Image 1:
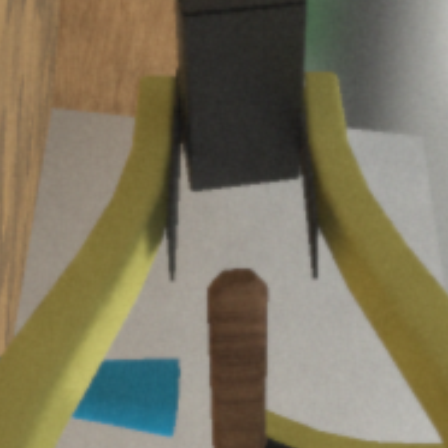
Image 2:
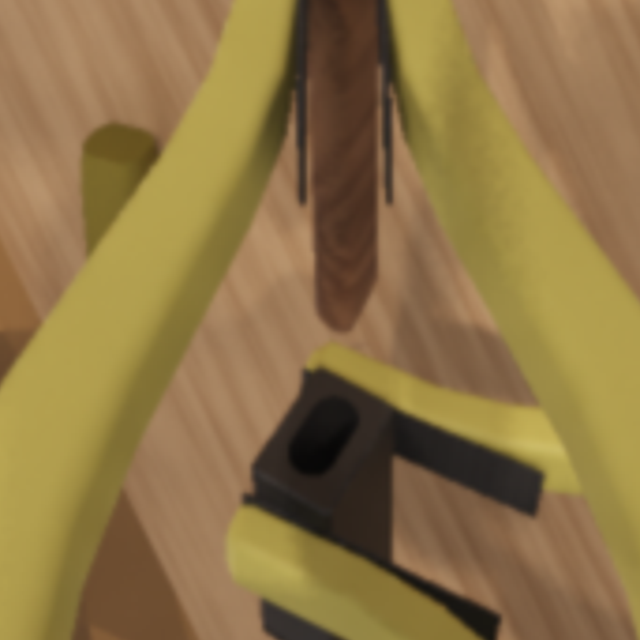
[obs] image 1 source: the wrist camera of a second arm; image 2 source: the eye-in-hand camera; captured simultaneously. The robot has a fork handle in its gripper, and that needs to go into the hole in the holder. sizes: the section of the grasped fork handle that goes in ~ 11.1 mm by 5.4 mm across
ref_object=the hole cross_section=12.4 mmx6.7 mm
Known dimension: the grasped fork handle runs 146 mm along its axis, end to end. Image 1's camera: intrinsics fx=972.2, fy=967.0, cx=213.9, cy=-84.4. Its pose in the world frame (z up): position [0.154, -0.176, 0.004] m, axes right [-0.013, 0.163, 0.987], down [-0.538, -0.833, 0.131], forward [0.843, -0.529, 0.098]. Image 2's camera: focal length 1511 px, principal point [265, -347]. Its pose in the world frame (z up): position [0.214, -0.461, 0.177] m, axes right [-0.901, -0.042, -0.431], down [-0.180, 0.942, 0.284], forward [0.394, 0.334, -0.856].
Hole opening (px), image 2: [323, 435]

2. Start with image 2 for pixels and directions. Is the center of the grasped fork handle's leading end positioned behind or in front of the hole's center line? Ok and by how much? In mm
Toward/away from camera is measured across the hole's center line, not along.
0.8 mm in front

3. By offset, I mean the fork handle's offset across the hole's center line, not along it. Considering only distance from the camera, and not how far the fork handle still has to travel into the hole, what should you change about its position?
Move it farther from the camera
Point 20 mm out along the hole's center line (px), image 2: [320, 337]
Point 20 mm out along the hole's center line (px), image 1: [240, 238]

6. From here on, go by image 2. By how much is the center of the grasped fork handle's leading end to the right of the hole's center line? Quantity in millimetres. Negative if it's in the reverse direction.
3.5

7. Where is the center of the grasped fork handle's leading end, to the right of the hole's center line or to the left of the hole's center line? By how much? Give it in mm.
3.5 mm right
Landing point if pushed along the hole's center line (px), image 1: [236, 174]

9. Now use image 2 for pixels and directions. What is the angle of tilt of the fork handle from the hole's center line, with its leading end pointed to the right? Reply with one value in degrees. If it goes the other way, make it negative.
0
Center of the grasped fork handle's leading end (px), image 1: [237, 276]
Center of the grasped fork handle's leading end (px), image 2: [347, 312]
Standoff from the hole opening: 25.9 mm
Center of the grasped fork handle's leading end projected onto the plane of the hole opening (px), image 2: [349, 440]
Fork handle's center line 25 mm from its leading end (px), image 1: [238, 359]
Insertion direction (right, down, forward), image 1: [-0.02, -0.84, -0.54]

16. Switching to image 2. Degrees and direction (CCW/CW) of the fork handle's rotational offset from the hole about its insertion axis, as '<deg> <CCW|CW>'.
4 CCW

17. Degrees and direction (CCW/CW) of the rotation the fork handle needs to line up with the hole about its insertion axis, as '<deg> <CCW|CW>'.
4 CW
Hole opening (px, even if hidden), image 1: [239, 158]

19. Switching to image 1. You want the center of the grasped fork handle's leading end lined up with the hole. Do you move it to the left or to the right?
Right
